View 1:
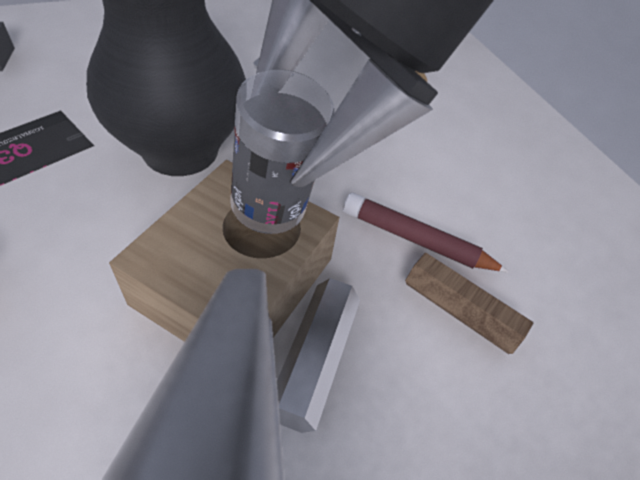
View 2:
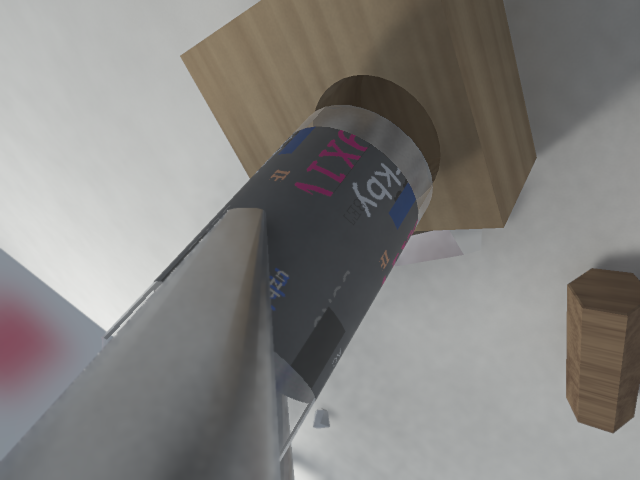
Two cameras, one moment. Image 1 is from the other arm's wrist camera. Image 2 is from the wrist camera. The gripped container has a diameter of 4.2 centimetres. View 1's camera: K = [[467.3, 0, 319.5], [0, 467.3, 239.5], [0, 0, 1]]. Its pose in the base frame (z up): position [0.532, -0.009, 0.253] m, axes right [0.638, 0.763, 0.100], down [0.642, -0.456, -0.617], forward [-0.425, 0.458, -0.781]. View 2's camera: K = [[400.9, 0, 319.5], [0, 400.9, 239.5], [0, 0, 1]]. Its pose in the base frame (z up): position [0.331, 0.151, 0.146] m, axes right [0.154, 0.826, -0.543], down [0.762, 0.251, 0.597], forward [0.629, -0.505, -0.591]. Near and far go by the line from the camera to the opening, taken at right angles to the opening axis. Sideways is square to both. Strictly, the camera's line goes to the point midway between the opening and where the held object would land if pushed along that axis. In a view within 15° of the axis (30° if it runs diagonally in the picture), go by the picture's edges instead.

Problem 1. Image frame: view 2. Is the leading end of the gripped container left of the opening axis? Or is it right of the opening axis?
right
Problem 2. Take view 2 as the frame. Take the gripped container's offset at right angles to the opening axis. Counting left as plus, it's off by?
-2.8 mm
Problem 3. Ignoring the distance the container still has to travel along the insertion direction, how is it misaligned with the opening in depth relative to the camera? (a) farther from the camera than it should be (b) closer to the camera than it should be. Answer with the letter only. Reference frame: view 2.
b
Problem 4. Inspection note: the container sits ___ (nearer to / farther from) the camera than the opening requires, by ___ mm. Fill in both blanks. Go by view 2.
Nearer to, 5.4 mm
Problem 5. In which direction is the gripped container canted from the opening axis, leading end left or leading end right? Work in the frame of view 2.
left
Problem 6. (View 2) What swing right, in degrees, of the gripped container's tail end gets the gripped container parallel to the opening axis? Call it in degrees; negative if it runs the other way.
-6
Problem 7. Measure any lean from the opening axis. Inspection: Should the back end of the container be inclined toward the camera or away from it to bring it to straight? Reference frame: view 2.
The back end should be inclined 7° toward the camera.
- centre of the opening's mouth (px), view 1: (262, 226)
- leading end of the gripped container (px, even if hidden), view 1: (268, 203)
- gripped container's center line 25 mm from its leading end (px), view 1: (273, 175)
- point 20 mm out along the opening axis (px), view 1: (262, 203)
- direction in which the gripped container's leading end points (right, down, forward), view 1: [-0.20, 0.50, 0.84]
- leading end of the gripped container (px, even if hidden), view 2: (364, 166)
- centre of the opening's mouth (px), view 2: (371, 146)
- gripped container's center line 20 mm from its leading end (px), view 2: (329, 214)
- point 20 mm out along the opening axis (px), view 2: (339, 178)
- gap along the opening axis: 14.7 mm
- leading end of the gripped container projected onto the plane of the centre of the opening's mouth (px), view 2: (387, 143)
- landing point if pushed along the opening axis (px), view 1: (268, 220)
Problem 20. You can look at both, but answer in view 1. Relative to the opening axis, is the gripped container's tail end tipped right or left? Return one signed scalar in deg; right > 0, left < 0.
5
